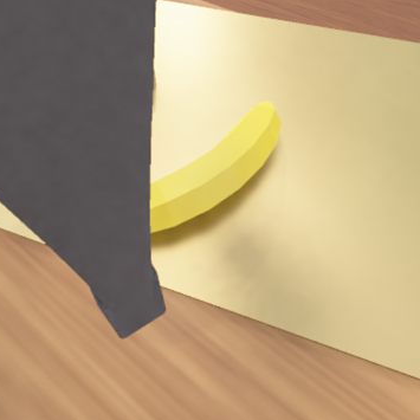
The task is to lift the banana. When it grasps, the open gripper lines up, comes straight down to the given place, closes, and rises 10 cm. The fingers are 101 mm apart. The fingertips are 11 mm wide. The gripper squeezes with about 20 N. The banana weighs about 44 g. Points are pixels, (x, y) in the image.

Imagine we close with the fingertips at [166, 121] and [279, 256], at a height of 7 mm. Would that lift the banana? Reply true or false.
true
